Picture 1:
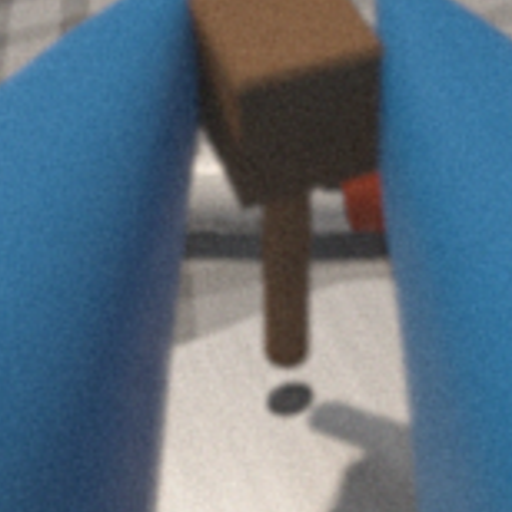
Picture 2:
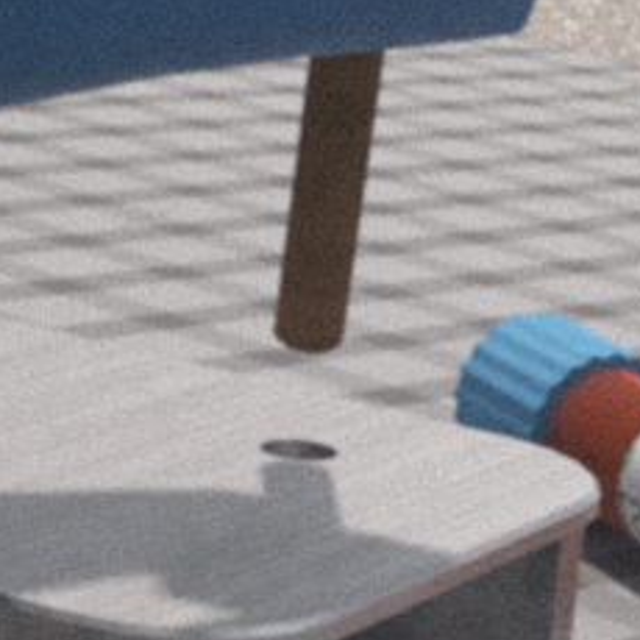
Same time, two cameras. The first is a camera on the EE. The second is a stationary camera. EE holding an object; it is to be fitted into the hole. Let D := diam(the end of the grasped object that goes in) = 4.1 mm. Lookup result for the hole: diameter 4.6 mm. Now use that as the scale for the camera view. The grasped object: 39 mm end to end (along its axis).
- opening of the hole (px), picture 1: [290, 399]
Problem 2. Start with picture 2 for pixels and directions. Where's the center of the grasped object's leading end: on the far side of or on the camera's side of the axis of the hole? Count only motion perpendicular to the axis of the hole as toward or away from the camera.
camera's side
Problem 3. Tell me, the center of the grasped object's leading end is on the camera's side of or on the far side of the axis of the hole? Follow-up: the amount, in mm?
2 mm to the camera's side
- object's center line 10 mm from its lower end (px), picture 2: [329, 183]
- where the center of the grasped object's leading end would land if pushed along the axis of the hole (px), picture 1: [304, 405]
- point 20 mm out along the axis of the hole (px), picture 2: [325, 110]
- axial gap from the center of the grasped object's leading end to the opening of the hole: 7 mm
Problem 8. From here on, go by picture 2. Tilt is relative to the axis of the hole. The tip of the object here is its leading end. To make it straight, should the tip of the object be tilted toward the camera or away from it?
The tip should be tilted 14° toward the camera.
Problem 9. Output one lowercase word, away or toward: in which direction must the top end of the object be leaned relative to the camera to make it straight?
away
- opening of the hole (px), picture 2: [299, 450]
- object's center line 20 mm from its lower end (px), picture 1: [286, 201]
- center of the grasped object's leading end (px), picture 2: [307, 340]
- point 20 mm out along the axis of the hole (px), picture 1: [235, 242]
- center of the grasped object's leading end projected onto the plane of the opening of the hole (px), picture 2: [298, 457]
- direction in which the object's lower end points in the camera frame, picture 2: [-0.19, 0.81, 0.55]
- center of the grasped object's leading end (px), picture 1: [286, 354]
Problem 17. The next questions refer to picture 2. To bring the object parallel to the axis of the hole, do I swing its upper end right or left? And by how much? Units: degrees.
3° left
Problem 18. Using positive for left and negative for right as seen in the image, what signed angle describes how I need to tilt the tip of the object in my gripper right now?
-3°
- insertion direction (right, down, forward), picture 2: [-0.12, 0.93, 0.34]
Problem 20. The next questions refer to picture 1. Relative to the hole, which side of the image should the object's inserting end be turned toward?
Right
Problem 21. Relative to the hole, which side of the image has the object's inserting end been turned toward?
Left
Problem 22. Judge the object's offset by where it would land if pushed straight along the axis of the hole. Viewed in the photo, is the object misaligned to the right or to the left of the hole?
Right
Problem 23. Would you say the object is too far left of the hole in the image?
No
